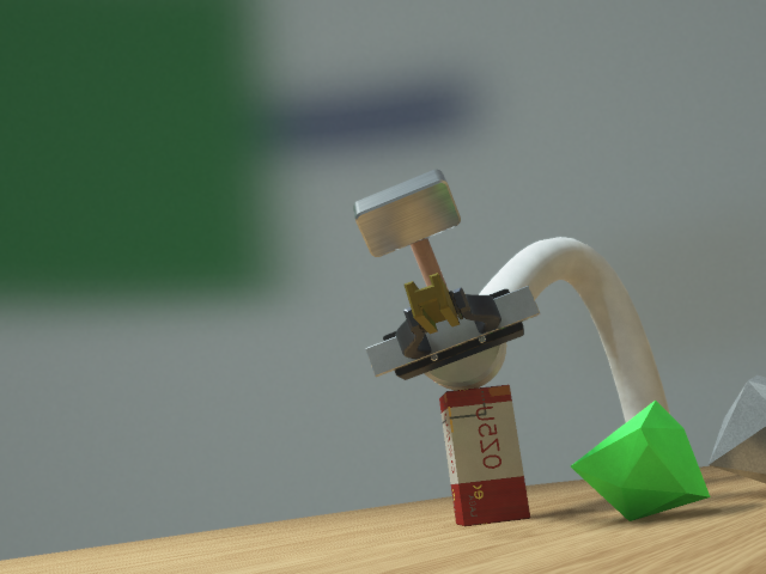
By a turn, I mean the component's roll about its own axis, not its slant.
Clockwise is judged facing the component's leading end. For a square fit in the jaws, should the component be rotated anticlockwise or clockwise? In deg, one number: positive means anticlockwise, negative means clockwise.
3.6
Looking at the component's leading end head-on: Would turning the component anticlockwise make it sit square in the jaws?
Yes
